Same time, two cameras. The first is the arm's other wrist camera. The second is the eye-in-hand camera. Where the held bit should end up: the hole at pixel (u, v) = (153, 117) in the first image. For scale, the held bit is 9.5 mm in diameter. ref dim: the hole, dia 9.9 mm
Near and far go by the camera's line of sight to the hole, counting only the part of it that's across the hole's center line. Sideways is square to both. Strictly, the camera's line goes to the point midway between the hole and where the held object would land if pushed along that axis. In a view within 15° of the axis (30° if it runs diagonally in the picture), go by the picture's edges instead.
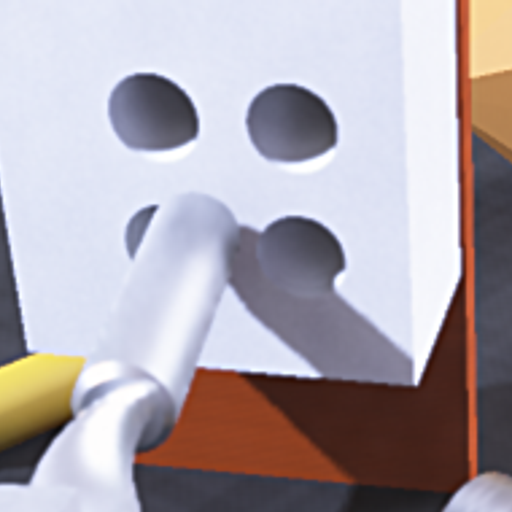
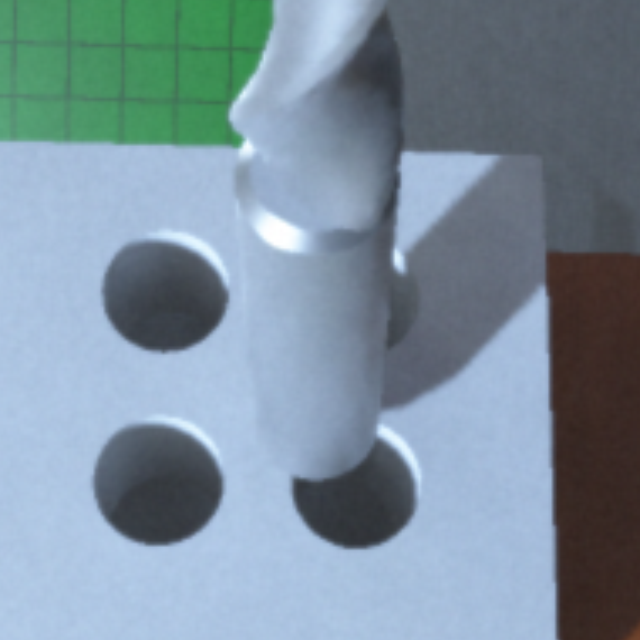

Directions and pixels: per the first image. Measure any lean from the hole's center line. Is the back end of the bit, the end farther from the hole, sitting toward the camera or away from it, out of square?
Toward the camera
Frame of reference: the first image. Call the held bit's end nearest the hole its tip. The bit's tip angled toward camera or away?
away
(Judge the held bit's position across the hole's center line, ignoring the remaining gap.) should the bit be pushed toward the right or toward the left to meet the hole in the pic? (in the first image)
toward the left
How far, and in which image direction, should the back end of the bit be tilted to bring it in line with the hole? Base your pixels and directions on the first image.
4° to the left
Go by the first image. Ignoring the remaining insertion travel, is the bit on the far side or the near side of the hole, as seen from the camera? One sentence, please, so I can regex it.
It is on the far side.
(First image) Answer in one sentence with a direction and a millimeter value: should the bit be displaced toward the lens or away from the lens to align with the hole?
It should be displaced 7.0 mm toward the lens.
